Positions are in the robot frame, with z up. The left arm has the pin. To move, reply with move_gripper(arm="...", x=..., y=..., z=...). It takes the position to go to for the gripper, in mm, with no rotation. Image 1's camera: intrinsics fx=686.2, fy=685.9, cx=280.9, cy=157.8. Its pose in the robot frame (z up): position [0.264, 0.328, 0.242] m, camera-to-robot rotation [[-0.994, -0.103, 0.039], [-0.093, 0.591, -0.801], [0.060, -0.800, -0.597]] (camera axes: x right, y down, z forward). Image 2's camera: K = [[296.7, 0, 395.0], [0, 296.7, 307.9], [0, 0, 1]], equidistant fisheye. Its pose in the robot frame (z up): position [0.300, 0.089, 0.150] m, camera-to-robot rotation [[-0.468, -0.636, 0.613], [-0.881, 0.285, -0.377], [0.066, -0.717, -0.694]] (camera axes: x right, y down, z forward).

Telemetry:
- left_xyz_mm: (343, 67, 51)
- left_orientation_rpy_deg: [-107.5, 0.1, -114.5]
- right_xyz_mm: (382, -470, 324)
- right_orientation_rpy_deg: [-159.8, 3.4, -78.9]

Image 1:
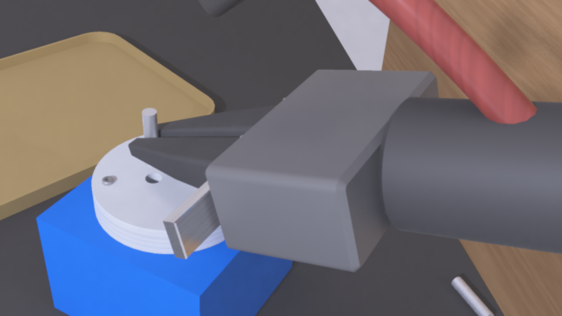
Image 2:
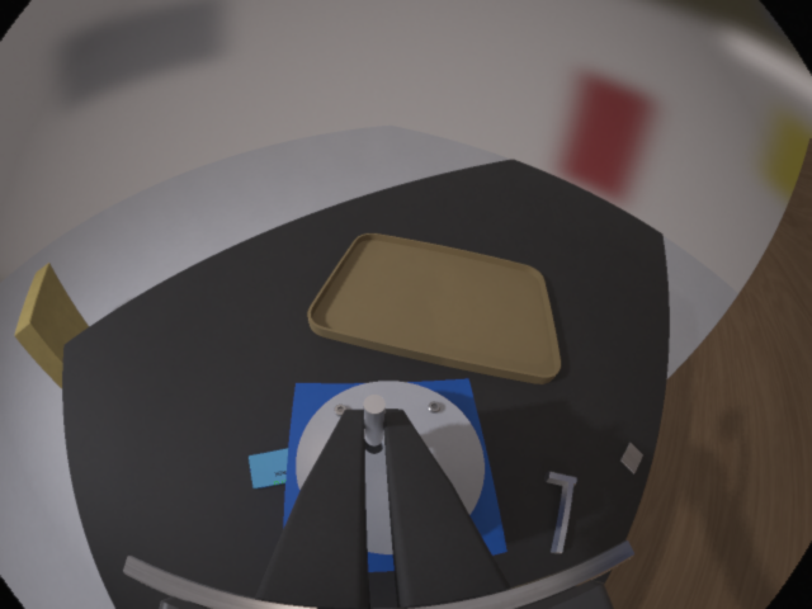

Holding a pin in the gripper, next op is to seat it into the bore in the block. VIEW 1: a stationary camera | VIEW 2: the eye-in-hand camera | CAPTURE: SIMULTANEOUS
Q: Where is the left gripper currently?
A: (343, 67, 51)

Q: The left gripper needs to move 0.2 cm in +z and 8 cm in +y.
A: move_gripper(arm="left", x=343, y=147, z=53)
